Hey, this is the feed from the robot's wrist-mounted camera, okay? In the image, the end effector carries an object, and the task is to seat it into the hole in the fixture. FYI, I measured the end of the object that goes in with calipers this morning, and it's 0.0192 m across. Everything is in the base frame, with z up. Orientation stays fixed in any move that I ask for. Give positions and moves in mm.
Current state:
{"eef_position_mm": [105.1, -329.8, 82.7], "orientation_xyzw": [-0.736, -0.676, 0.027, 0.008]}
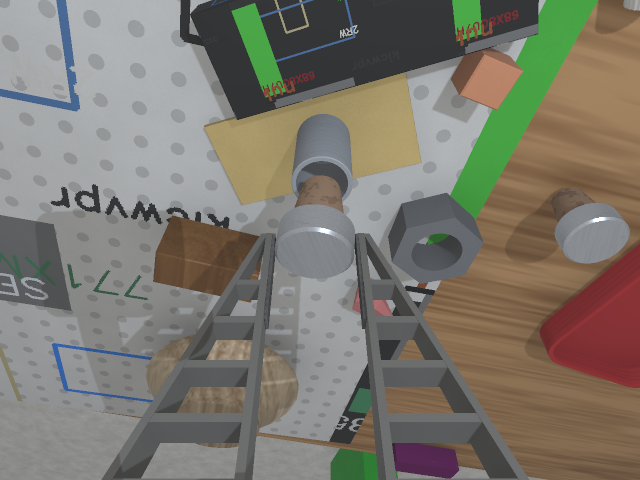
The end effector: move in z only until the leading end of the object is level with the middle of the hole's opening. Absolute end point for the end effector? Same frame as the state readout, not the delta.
[105.1, -329.8, 80.0]

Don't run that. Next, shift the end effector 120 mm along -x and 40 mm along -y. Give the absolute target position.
[-14.9, -369.8, 82.7]
